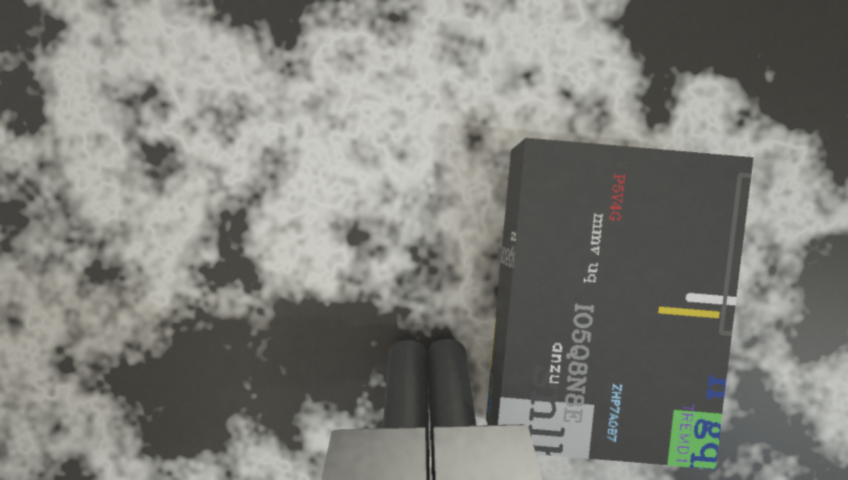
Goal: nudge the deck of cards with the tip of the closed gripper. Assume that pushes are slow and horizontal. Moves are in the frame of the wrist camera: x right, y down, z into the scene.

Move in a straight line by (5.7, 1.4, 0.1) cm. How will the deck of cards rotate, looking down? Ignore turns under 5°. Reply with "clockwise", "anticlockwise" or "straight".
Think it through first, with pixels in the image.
The push goes from (427, 351) to (594, 393).
In the image, it goes mostly right.
The center of mass is at (607, 300). Projected to the push's height, it's at (599, 297).
The push's line passes below the center of mass.
Pushing right, below the center of mass, turns it counterclockwise.
Answer: anticlockwise
